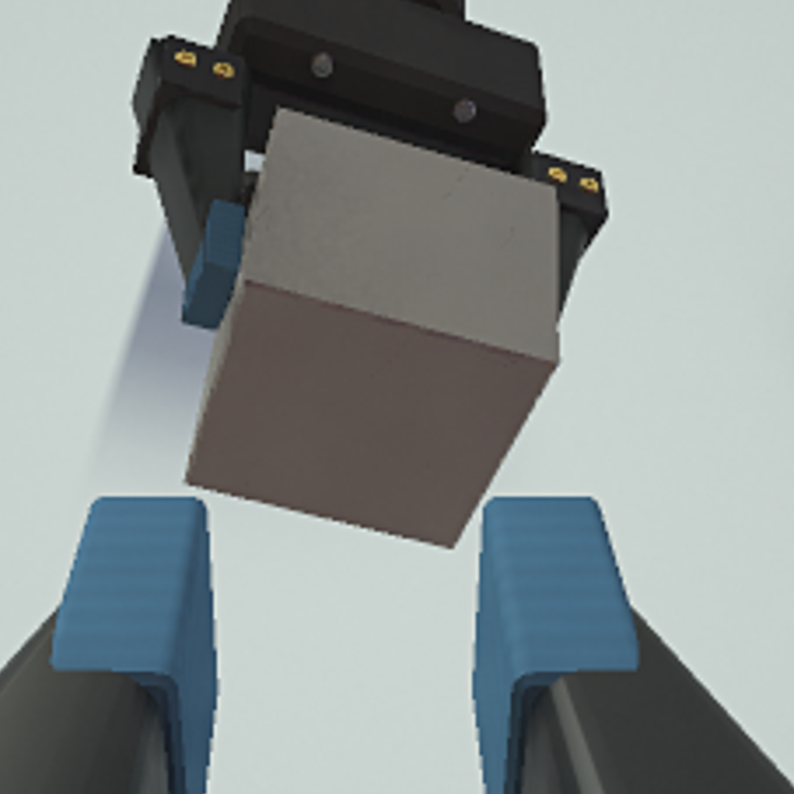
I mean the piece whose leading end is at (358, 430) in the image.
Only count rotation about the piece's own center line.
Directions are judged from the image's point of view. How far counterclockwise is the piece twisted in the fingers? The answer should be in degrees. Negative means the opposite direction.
4

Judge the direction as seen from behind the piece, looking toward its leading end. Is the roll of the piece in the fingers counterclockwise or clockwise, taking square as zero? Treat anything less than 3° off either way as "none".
clockwise
